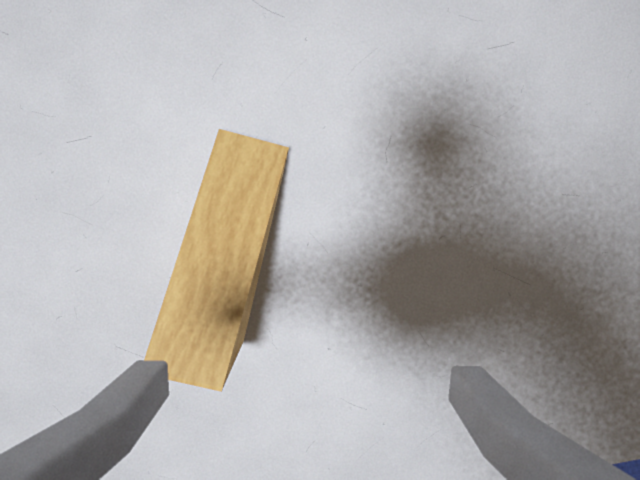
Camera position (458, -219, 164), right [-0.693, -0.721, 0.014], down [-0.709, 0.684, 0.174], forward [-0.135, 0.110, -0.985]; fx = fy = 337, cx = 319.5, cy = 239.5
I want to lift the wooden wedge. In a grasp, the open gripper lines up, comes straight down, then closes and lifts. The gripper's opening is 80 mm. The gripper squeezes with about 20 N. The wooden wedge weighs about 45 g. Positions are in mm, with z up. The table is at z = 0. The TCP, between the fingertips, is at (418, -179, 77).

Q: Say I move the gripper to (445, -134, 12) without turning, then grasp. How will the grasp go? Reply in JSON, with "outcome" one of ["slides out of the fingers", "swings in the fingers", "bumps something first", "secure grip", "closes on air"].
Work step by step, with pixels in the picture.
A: Open fingertips: (120, 325) and (289, 328)
Their height above the table: 12 mm
Way in: clear.
The fingers overlap it by 29 mm from their tips.
Width at the pads: 35 mm
Once gripped, the pads press on it about 15° from head-on.
Weight: about 45 g
Center of mass: (218, 278), 26 mm horizontally from the middle of where it's gripped
The pads can hold that.
Answer: {"outcome": "secure grip"}

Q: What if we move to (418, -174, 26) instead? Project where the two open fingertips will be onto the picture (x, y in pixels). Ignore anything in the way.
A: (210, 319) and (393, 322)

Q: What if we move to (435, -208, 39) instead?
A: (228, 243) and (439, 248)

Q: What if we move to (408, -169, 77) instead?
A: (172, 425) and (446, 429)

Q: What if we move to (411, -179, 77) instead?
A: (187, 395) and (465, 400)

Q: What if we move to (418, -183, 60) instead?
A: (198, 342) and (437, 346)

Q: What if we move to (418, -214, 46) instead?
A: (268, 269) and (488, 274)

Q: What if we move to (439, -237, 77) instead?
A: (259, 181) and (568, 189)

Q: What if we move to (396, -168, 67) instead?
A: (209, 429) and (455, 433)
